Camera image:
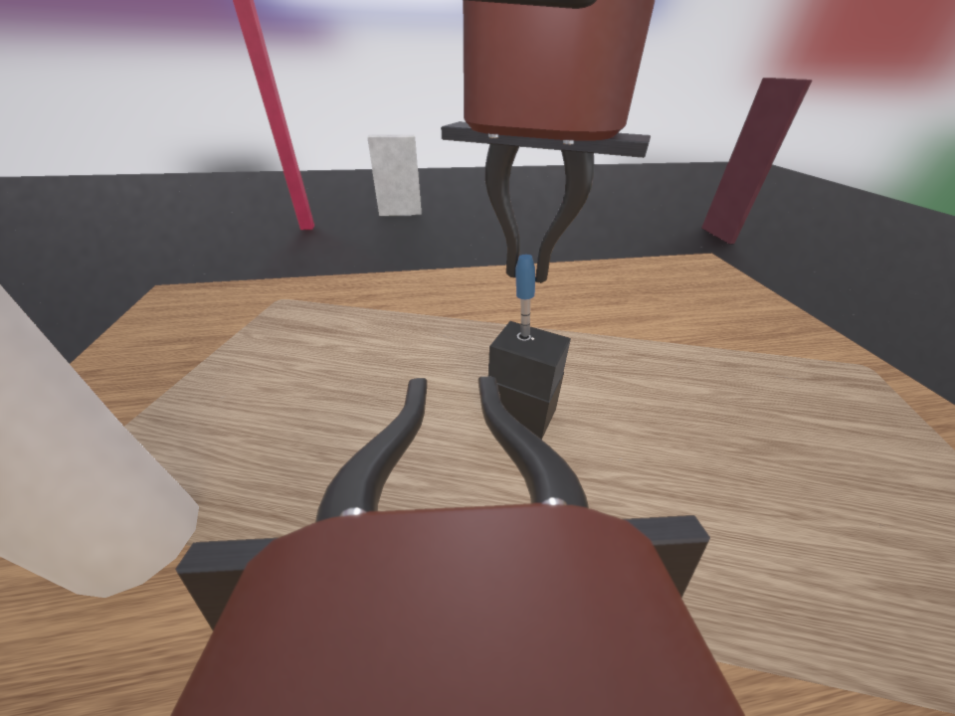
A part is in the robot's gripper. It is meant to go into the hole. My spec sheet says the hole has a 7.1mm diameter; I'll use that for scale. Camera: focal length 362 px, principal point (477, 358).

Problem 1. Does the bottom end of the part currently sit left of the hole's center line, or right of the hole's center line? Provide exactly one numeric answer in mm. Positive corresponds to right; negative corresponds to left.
1.0
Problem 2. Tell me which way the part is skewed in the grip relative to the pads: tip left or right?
Right
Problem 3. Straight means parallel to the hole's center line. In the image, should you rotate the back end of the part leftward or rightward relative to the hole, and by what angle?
Rightward, 5.7°
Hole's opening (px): (523, 336)
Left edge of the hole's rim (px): (518, 335)
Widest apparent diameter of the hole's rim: 10 px
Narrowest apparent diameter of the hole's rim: 6 px
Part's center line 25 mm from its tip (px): (525, 302)
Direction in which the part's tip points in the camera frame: [0.08, 0.79, 0.61]
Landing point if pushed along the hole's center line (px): (525, 337)
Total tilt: 5.8°
